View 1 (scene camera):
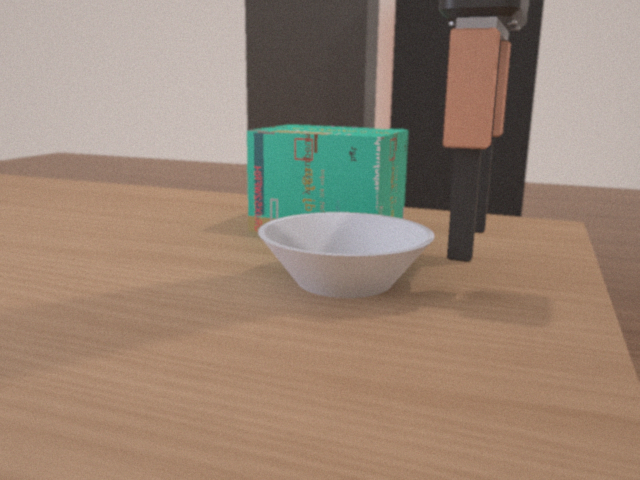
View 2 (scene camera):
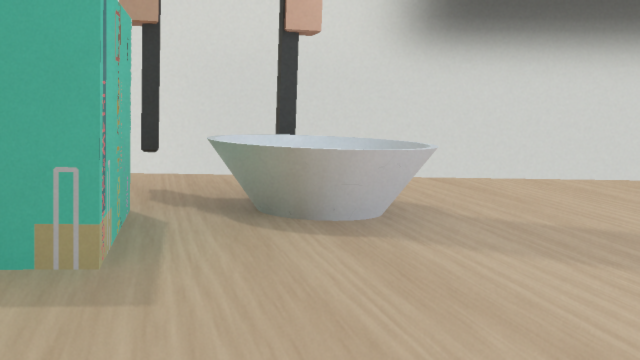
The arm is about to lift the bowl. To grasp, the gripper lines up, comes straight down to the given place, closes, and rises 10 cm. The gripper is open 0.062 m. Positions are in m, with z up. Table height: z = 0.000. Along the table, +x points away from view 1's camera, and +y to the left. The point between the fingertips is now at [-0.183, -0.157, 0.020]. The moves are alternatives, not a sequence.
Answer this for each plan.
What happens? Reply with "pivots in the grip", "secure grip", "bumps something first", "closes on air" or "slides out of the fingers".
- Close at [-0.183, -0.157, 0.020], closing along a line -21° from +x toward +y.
closes on air
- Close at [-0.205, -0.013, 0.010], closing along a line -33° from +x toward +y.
bumps something first
